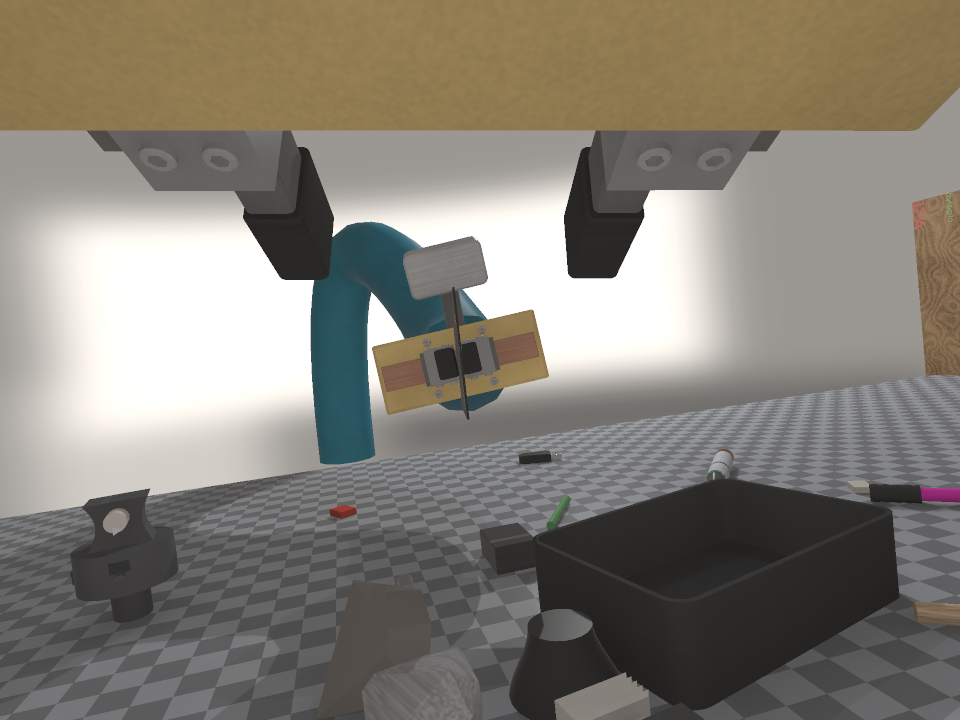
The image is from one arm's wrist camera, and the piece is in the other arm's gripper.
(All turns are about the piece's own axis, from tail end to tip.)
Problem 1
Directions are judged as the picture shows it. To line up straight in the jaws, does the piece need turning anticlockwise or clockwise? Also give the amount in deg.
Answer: anticlockwise, 7 degrees
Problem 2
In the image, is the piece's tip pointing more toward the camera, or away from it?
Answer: toward
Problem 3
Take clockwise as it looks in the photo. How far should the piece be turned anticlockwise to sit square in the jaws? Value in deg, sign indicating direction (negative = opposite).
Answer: +7
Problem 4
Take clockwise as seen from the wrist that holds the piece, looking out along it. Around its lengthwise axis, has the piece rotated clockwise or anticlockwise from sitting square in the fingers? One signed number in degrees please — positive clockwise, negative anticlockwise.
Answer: -7
